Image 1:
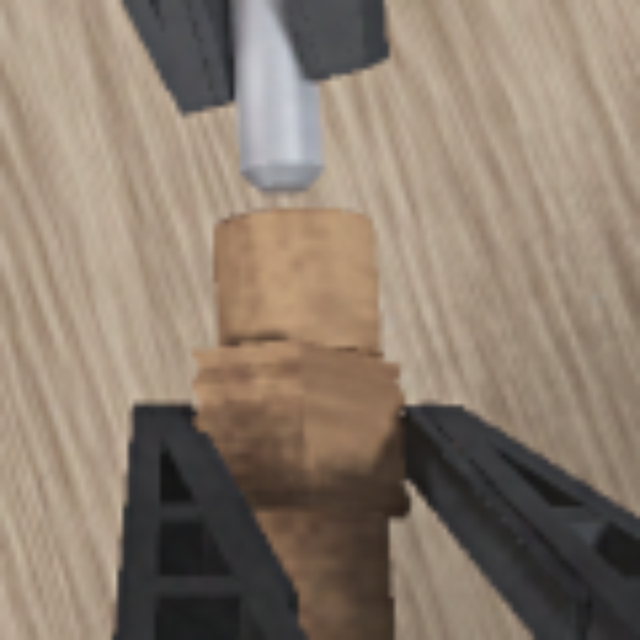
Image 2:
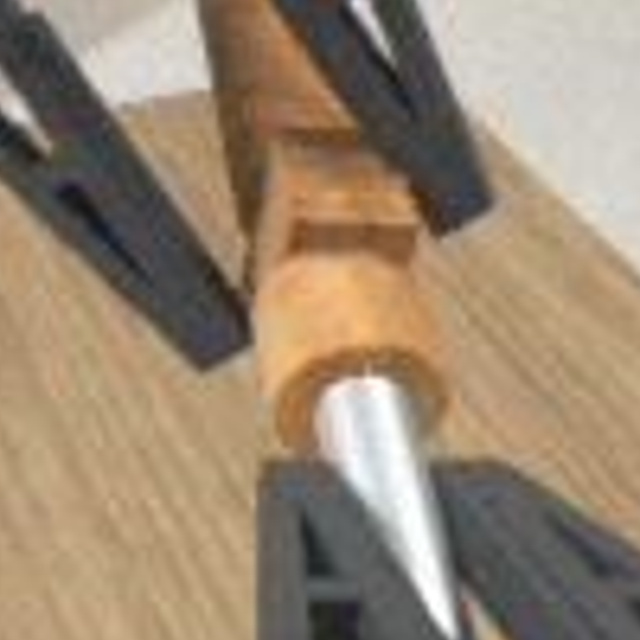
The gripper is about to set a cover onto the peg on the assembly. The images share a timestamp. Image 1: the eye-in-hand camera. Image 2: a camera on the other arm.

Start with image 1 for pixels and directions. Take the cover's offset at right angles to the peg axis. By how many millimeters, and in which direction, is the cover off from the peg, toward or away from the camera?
4.2 mm away from the camera
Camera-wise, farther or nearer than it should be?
Farther
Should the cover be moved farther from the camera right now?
No
